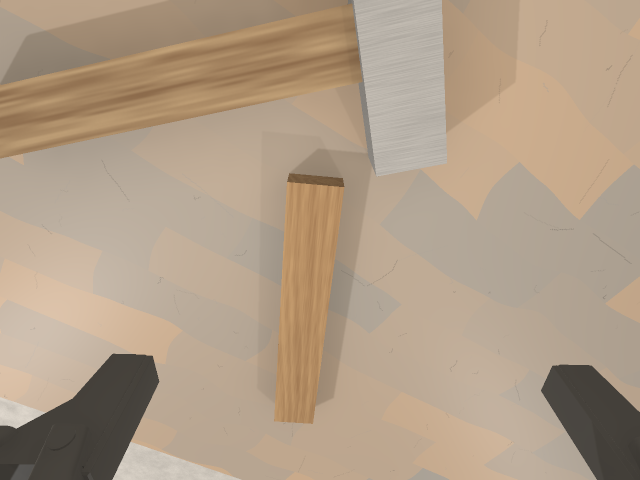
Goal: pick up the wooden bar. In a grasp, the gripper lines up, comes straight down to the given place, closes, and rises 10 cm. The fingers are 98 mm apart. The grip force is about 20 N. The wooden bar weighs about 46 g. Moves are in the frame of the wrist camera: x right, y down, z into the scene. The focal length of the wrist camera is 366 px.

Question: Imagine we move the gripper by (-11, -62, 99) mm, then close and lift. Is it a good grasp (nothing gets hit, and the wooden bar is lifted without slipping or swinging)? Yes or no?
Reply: Yes

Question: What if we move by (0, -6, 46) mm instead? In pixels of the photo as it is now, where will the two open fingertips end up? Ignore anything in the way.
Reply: (211, 309) and (470, 315)
